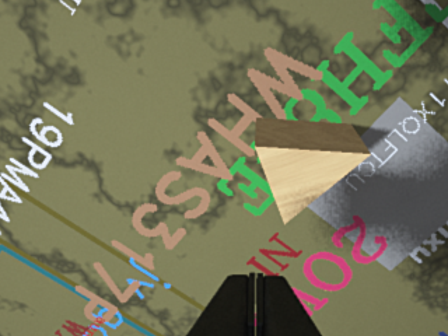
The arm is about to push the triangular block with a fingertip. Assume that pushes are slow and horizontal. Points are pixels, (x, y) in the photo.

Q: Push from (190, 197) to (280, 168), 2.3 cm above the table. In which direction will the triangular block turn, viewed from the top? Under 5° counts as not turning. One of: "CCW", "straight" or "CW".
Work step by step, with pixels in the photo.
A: In the photo, it goes mostly right.
The center of mass is at (298, 157). Projected to the push's height, it's at (299, 162).
The push's line passes through the center of mass.
Pushing right, through the center of mass, slides it with almost no turn.
Answer: straight
